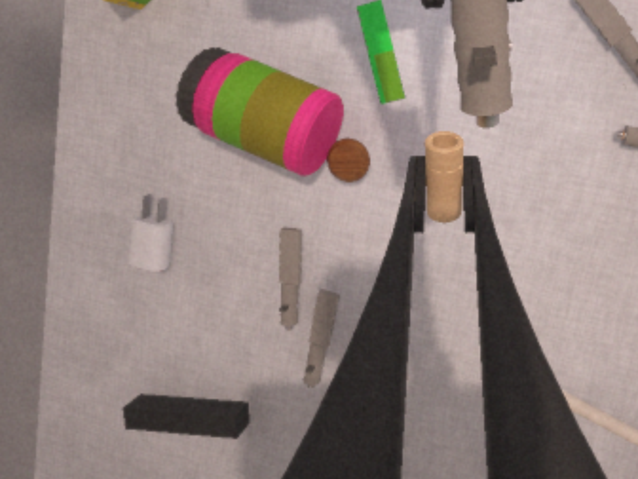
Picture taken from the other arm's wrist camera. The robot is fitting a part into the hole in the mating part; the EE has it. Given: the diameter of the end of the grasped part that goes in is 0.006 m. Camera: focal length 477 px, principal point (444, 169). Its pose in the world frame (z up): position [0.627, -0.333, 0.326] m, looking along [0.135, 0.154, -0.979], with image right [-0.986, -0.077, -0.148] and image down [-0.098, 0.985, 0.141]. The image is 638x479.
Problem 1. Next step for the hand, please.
Tilt the part's rear end 7° to the right and 4° nearer to the camera, pivoting on its tip. Shift the part 10.8 mm to the left and 3.1 mm nearer to the camera. Then push it straight in.
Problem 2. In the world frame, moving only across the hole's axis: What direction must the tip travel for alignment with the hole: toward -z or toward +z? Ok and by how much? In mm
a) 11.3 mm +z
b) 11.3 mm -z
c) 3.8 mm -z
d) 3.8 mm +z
d
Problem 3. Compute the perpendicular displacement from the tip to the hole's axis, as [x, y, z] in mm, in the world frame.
[10.4, 2.0, 3.8]
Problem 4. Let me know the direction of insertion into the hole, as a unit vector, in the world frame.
[0.00, 0.89, -0.46]
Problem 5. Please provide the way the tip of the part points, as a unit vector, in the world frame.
[-0.13, 0.91, -0.40]
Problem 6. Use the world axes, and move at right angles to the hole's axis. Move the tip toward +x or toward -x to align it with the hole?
+x
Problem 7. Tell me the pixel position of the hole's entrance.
(444, 140)
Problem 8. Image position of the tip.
(487, 122)
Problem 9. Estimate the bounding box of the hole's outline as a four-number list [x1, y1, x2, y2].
[431, 133, 457, 147]
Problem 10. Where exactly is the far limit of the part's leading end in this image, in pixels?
(487, 117)
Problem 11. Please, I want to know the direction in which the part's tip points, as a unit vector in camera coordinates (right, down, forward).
[0.12, 0.85, 0.52]
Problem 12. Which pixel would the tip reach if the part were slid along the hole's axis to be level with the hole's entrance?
(487, 135)
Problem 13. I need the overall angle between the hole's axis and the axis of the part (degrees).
8°
